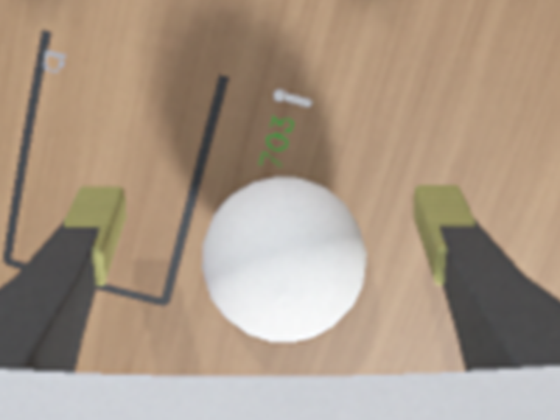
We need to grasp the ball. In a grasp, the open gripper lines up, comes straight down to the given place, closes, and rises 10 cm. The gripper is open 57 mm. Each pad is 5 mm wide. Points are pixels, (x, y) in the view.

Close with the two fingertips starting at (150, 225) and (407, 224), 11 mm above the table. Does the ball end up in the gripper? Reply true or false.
true
